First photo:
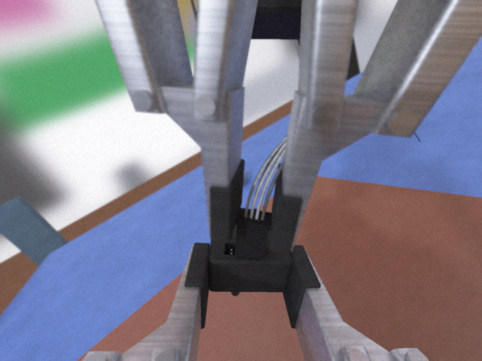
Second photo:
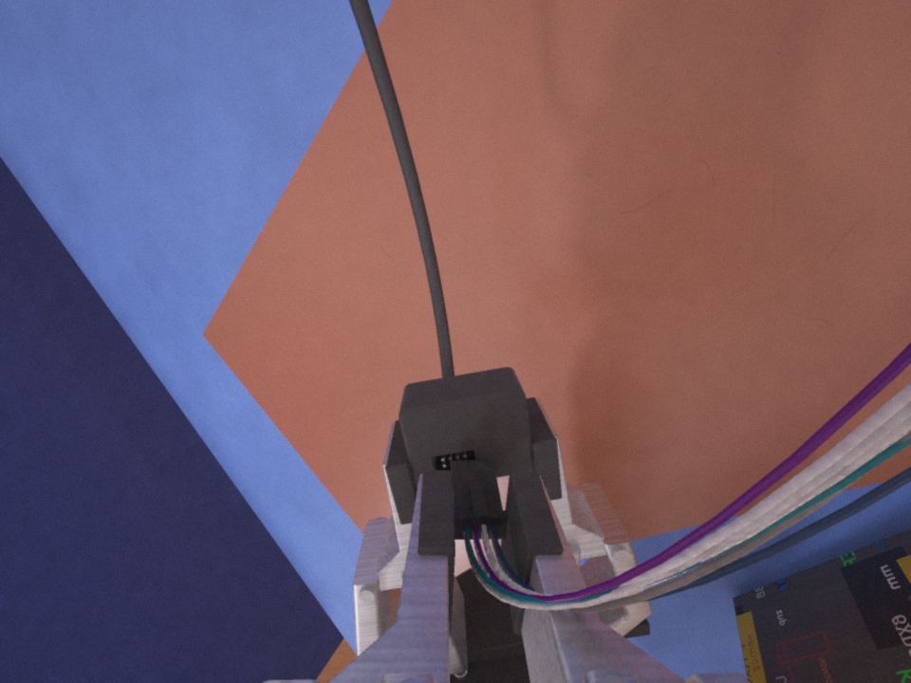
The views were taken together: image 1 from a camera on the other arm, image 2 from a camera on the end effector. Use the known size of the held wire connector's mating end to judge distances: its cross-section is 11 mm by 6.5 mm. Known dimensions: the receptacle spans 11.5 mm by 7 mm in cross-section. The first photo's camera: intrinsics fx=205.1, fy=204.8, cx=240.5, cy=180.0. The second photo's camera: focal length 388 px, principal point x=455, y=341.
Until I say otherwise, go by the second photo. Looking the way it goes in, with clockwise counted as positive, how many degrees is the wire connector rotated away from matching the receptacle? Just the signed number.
+12

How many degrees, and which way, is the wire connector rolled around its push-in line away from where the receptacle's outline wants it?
12° clockwise.

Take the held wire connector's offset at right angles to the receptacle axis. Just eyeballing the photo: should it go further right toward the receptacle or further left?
It should go further left.

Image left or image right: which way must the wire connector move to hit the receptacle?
Image left

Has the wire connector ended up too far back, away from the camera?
Yes

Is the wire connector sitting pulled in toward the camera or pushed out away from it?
Pushed out away from the camera, 1.4 mm.

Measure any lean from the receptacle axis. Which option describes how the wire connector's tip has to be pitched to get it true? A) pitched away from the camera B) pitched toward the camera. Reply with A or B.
A

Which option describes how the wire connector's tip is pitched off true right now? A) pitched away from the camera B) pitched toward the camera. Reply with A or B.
B
